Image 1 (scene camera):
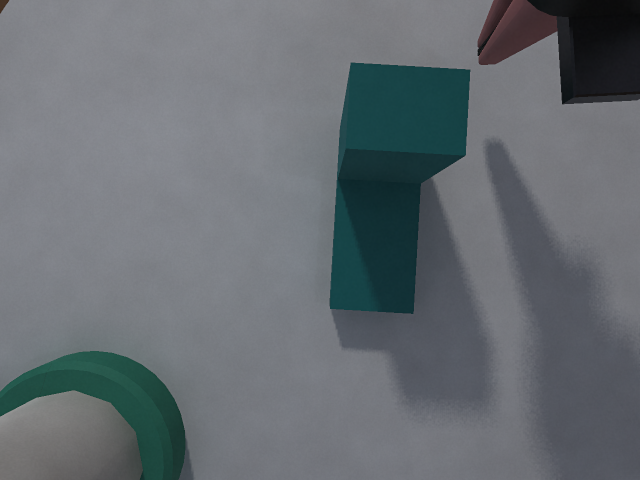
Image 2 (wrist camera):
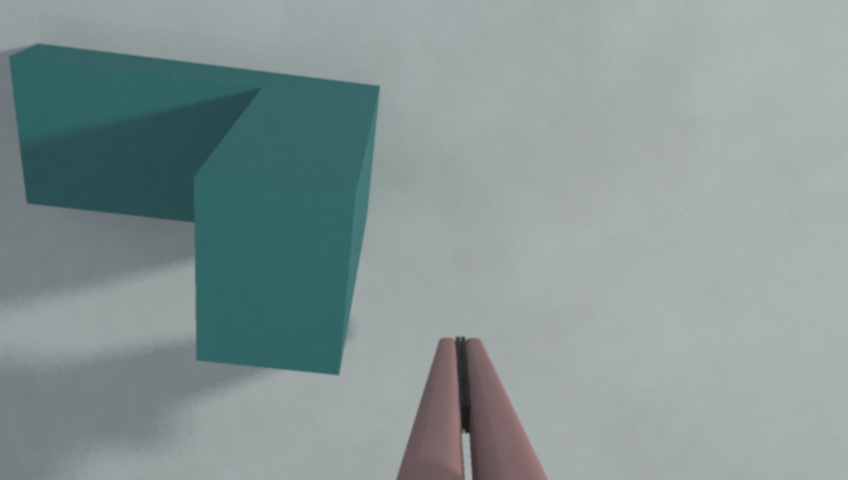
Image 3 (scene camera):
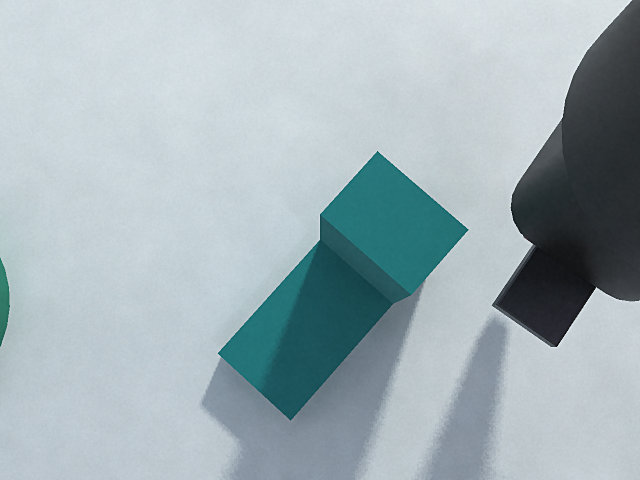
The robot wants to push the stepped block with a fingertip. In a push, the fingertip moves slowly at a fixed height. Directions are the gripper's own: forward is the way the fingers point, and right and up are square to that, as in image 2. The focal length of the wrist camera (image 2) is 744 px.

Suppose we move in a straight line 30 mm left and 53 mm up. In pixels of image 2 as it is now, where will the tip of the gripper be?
(336, 157)

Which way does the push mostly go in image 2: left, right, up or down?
up

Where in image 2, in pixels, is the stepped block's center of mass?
(251, 181)

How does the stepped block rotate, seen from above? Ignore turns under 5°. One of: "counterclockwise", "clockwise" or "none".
counterclockwise
